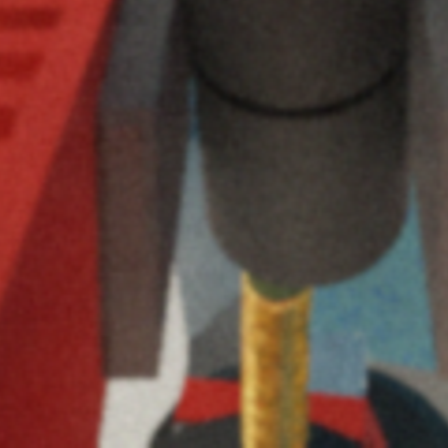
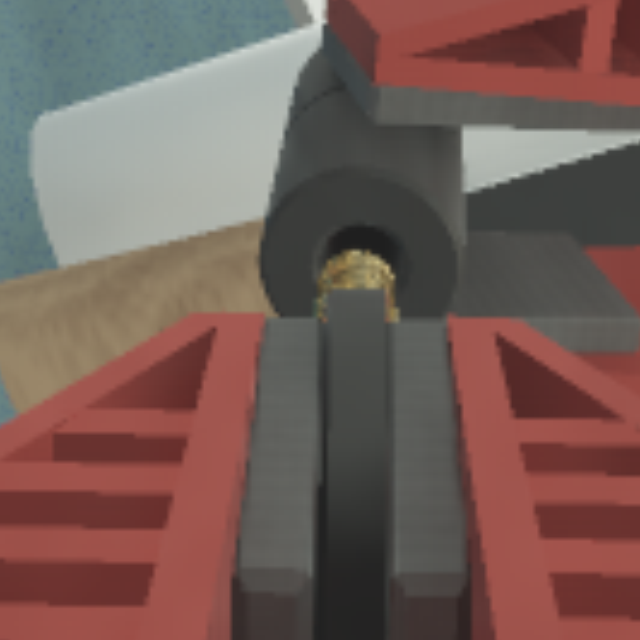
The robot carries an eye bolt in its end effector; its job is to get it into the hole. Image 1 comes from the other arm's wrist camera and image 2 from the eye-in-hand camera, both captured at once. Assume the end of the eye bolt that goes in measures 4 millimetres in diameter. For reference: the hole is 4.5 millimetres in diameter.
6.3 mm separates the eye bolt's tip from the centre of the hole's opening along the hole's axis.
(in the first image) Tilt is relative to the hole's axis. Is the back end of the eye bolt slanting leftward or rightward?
It slants leftward.

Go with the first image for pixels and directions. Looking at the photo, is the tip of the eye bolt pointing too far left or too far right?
It's pointing too far right.

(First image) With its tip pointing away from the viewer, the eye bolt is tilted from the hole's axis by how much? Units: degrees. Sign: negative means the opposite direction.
2

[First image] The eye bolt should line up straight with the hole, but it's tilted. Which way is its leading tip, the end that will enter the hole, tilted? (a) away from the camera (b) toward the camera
a
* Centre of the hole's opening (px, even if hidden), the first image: (307, 200)
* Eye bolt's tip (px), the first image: (277, 275)
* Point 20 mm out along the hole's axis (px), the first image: (320, 426)
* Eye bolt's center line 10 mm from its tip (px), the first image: (276, 391)
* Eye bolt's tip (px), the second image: (355, 286)
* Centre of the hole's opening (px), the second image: (361, 266)
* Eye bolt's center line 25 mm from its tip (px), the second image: (352, 561)
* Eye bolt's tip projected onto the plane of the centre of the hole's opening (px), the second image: (361, 232)
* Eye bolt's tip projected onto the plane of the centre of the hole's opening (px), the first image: (272, 198)
